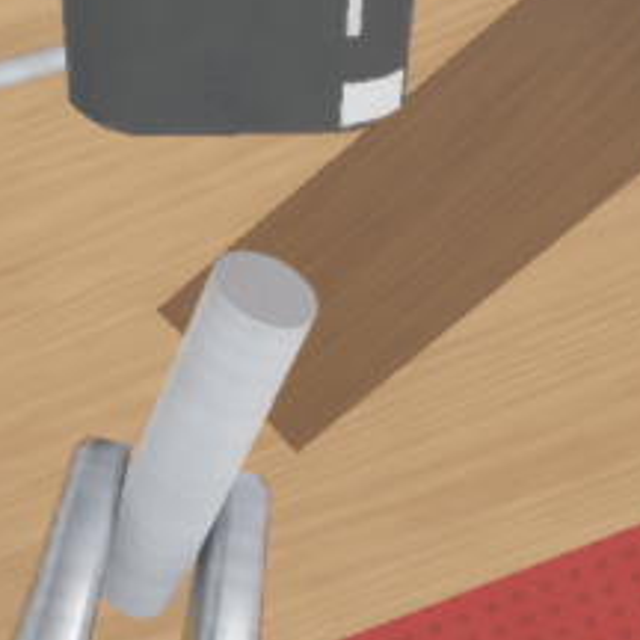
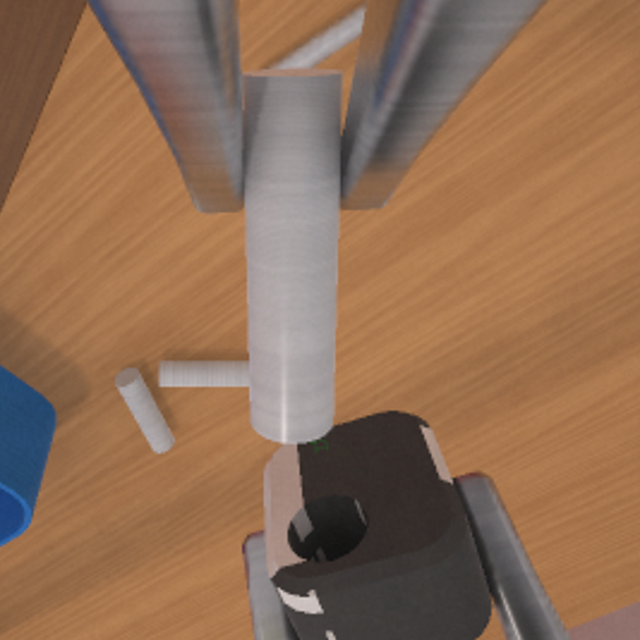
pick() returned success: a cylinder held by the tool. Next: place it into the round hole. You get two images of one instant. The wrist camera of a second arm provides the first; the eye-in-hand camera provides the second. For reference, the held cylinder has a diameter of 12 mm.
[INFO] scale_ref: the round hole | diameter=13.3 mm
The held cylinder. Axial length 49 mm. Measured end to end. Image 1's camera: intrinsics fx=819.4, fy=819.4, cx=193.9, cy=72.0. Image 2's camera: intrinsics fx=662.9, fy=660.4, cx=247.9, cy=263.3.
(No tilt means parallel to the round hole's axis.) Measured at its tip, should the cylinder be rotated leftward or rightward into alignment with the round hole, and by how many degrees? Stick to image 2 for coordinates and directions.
Rightward, 19°
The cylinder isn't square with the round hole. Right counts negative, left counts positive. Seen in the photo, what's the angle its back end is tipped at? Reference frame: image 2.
-19°
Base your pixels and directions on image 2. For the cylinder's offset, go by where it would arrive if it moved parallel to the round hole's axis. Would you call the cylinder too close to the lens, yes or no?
Yes
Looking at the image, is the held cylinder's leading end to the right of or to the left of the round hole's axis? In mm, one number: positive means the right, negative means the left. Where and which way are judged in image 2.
1.4
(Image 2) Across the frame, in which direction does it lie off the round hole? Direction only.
right
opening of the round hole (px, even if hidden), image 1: (285, 95)
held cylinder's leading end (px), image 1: (265, 287)
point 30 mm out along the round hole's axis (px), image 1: (276, 341)
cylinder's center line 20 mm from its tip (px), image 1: (206, 417)
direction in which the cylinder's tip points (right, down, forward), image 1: [0.31, -0.87, -0.39]
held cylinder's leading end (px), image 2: (291, 418)
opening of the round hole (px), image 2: (327, 526)
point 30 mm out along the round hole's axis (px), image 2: (264, 376)
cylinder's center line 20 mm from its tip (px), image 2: (291, 292)
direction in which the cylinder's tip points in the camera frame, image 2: [0.02, 0.94, 0.35]
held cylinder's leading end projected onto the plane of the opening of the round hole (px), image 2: (336, 527)
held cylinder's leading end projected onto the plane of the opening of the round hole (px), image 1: (270, 98)
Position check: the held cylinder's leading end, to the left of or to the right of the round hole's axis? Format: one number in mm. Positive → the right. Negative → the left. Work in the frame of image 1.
-1.4
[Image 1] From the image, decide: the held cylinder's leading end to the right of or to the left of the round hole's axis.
left
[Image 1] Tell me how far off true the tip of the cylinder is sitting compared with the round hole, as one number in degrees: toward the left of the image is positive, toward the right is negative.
-19°
